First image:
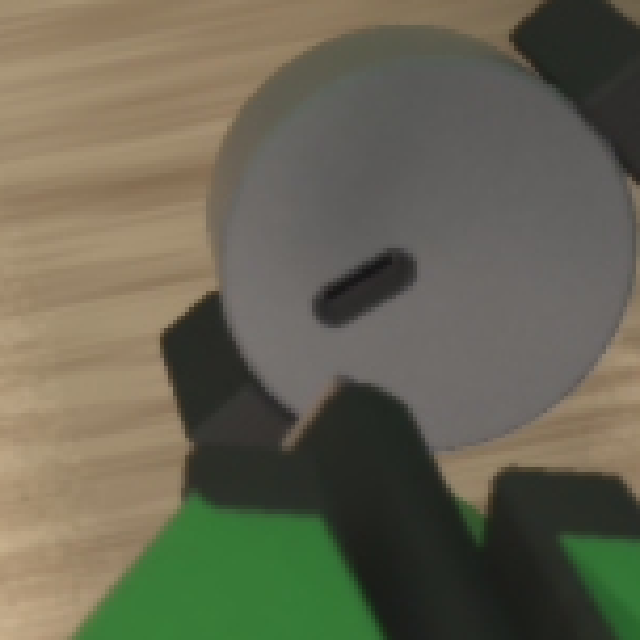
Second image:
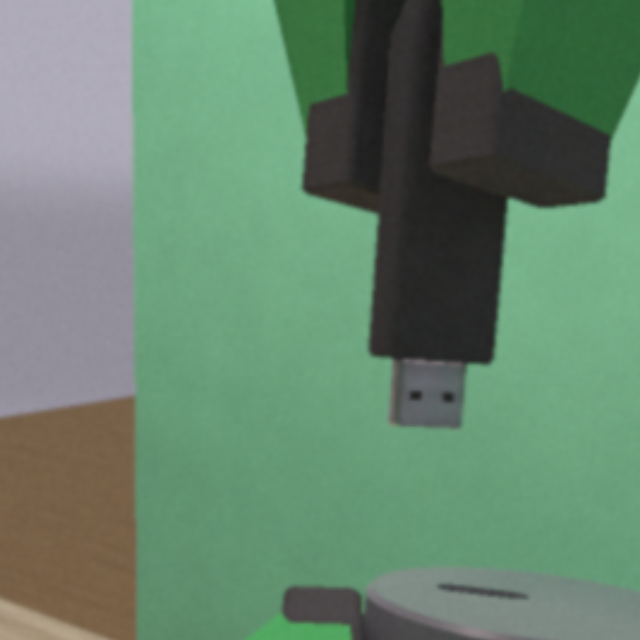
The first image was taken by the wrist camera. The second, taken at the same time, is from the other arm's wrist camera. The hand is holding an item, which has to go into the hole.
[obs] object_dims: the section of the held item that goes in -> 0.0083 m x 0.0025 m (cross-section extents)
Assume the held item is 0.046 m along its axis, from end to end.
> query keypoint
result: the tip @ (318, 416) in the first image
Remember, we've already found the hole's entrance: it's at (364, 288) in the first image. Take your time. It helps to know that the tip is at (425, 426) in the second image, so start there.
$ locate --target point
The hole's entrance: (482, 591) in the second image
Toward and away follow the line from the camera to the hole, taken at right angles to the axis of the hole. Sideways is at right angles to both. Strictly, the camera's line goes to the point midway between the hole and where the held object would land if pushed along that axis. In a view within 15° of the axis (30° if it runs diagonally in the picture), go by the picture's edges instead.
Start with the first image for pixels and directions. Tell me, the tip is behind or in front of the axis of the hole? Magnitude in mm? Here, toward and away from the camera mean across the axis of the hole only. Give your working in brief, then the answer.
The first image: tip at (318, 416), hole at (364, 288)
The second image: tip at (425, 426), hole at (482, 591)
Let g be the gap along the axis, d the offset away from the first image's camera, and s the offset to the right in the first image
s ≈ -7.3 mm
In the first image it looks 7.3 mm out along the axis: 0.35 g + 0.93 d + 0.07 s = 7.3
In the second image it looks 16.6 mm out along the axis: 0.98 g - 0.18 d - 0.03 s = 16.6
Solving: g = 17.1 mm, d = 2.0 mm
Final answer: Behind, 2.0 mm
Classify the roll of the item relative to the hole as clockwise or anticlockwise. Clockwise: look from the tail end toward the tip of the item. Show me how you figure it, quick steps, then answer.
Across its tip, its midline runs from (288, 457) to (348, 374)
Matched to the hole, that would run from (272, 443) to (364, 389)
So it's rolled about 26° anticlockwise
Final answer: Anticlockwise
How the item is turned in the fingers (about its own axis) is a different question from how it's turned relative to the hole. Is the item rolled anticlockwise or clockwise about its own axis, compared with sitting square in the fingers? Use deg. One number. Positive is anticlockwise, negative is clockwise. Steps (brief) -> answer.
Across its tip, its midline runs from (288, 457) to (348, 374)
Square in the fingers, that would run from (311, 464) to (324, 368)
So it's rolled about 27° clockwise
Final answer: -27
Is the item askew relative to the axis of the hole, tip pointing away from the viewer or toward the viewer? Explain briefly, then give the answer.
Tip at (318, 416)
20 mm back along its center line: (369, 556)
If it were straight, that would be at (358, 539)
The difference has a component of 20.5 px away from the viewer
At about 13.99 px/mm, that's 20.5 / 13.99 = 1.5 mm
Its tail end leans asin(1.5 / 20) = 4° that way, so its tip points toward the viewer
Final answer: Toward
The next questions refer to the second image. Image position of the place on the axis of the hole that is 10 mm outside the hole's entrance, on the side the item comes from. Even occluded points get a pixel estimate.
(490, 498)
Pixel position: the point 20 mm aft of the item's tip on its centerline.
(440, 236)
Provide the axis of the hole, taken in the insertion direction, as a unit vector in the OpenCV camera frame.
[-0.09, 1.00, 0.03]
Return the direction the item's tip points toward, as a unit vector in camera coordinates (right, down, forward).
[-0.07, 0.99, 0.11]
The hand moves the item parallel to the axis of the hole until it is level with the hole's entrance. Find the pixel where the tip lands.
(411, 584)
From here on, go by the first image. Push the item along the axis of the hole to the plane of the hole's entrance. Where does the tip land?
(292, 338)
